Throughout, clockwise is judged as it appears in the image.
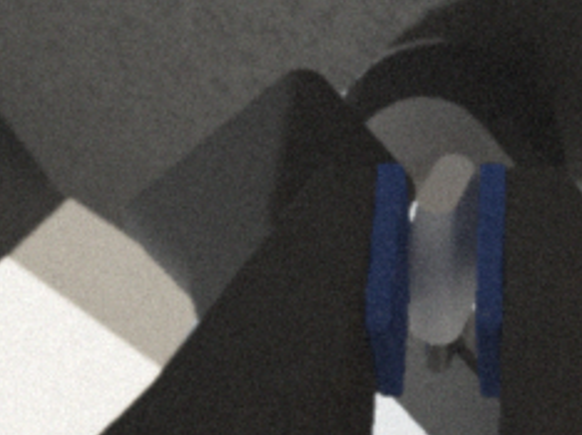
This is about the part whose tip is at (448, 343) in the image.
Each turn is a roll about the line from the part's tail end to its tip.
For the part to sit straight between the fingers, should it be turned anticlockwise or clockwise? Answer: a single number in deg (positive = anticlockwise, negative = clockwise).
19
